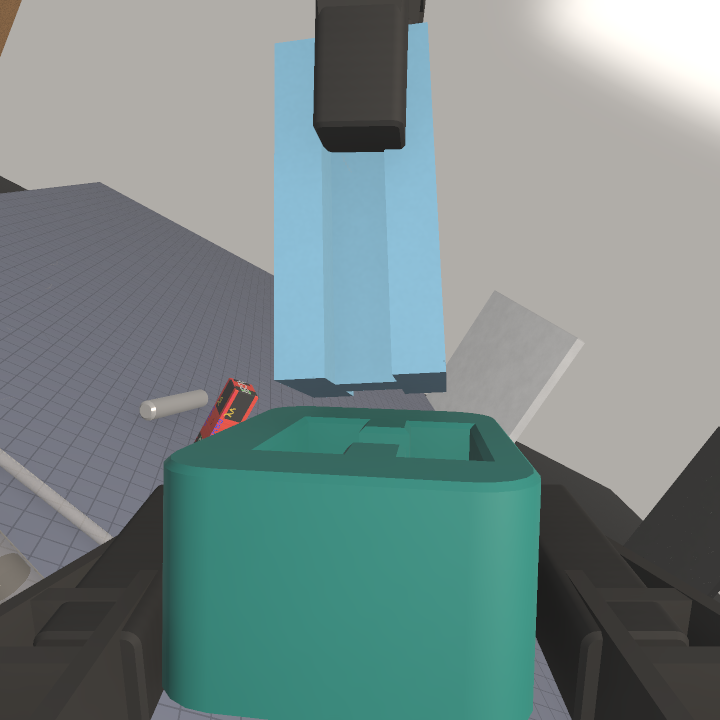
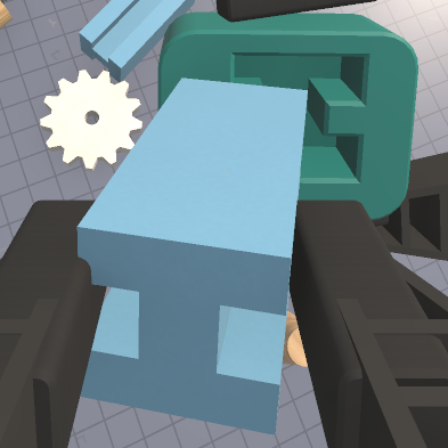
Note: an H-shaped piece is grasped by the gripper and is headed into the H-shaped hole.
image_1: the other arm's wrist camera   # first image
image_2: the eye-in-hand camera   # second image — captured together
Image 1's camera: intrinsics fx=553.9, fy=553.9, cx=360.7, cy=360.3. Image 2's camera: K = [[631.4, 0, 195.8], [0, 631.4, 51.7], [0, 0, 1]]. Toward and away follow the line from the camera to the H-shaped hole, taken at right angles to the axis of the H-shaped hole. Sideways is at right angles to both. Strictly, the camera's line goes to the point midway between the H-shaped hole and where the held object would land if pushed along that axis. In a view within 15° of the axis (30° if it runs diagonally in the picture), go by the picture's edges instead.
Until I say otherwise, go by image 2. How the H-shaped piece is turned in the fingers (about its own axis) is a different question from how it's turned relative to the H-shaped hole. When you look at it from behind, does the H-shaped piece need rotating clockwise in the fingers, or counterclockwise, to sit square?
counterclockwise
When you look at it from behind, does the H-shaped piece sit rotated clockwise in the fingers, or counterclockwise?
clockwise
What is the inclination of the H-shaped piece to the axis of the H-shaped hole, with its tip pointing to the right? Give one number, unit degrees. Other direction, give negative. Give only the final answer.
13
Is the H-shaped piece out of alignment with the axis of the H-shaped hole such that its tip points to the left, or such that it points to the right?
Right
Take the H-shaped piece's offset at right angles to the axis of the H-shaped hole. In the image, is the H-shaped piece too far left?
Yes
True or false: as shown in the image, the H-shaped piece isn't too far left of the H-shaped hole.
False
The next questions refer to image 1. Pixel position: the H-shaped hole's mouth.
[380, 434]
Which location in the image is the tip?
[369, 386]
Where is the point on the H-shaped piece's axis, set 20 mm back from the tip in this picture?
[366, 257]
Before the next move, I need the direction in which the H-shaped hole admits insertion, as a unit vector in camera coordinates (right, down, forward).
[-0.02, 1.00, 0.04]
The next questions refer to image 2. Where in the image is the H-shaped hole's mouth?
[297, 119]
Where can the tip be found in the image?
[240, 142]
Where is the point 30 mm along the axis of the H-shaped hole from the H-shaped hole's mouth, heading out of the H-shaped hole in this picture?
[332, 185]
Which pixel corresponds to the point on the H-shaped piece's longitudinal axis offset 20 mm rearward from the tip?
[222, 196]
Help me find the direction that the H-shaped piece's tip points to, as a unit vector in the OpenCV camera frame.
[0.20, -0.28, 0.94]
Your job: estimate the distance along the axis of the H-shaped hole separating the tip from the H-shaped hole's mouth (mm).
5
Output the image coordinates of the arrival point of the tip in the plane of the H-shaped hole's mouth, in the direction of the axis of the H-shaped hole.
[238, 132]
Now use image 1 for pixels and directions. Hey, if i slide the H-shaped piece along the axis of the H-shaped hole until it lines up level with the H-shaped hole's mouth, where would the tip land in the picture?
[369, 420]
